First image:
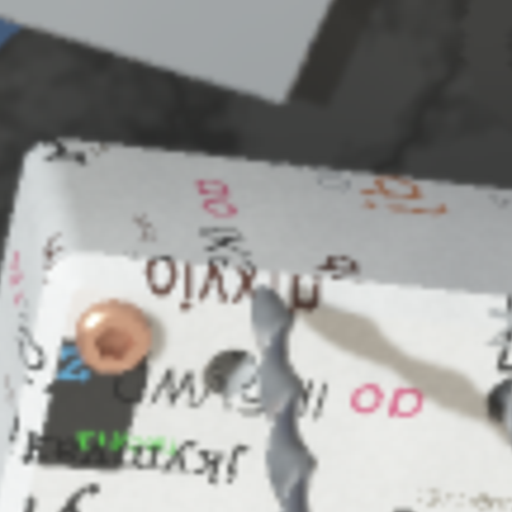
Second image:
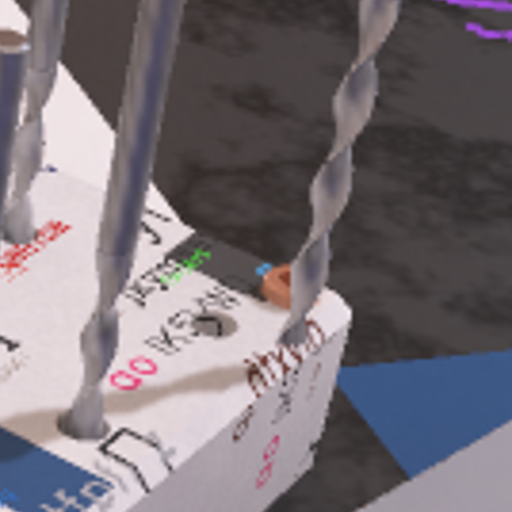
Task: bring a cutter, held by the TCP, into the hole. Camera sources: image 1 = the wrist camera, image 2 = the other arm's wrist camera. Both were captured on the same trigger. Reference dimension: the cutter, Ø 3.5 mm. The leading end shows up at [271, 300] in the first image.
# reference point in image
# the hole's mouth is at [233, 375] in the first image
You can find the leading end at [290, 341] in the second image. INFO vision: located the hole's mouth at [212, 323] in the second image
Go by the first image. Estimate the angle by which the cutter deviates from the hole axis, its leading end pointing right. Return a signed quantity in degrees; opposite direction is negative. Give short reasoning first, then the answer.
Leading end at [271, 300]
20 mm back along its center line: [292, 464]
If it were straight, that would be at [328, 461]
The difference has a component of 35.1 px left
At about 14.96 px/mm, that's 35.1 / 14.96 = 2.3 mm
Its back end leans asin(2.3 / 20) = 7° that way, so its leading end points right
Final answer: 7

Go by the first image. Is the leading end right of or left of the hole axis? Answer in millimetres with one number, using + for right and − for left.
4.6

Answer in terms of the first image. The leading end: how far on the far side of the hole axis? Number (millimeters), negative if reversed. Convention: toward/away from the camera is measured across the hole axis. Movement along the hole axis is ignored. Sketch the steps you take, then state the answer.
The first image: leading end at [271, 300], hole at [233, 375]
The second image: leading end at [290, 341], hole at [212, 323]
Let g be the gap along the axis, d the offset away from the first image's camera, and s the offset to the right in the first image
s ≈ 4.6 mm
In the first image it looks -4.5 mm out along the axis: 0.59 g + 0.81 d - 0.02 s = -4.5
In the second image it looks -0.2 mm out along the axis: 0.85 g - 0.04 d - 0.53 s = -0.2
Solving: g = 2.3 mm, d = -7.1 mm
Final answer: -7.1
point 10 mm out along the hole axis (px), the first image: [256, 453]
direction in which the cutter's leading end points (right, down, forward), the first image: [0.00, -0.45, 0.89]
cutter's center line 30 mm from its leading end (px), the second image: [370, 41]
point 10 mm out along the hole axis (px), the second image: [232, 234]
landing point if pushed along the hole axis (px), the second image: [285, 361]
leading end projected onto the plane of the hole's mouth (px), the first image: [265, 284]

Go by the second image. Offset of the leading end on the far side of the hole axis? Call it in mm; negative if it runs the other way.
-3.8

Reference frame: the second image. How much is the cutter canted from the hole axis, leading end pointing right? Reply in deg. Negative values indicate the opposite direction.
-1
